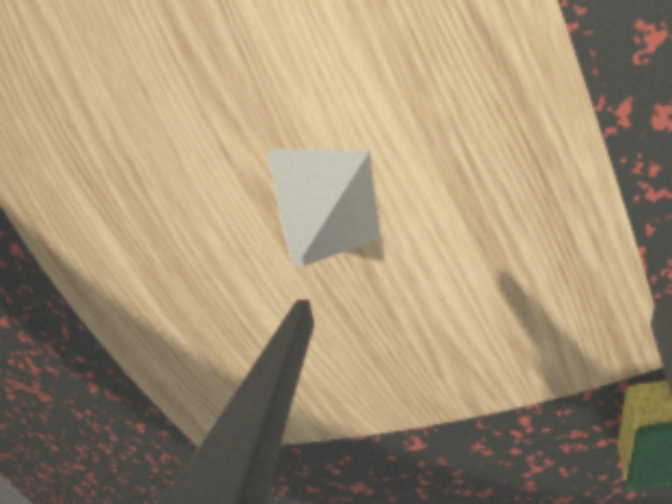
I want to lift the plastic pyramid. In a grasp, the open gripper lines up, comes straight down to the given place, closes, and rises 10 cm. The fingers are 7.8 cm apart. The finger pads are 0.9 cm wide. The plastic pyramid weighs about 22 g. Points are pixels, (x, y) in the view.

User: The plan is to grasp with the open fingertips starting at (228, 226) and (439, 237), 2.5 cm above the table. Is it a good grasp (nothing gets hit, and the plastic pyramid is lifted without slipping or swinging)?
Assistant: Yes.
